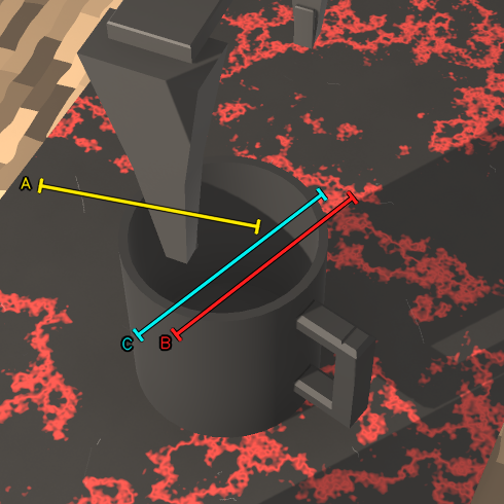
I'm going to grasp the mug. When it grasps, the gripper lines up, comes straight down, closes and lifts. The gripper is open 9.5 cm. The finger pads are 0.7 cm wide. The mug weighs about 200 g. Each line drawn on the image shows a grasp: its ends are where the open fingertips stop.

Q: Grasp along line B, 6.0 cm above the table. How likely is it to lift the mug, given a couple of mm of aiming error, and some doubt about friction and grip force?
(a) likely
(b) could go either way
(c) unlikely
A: c
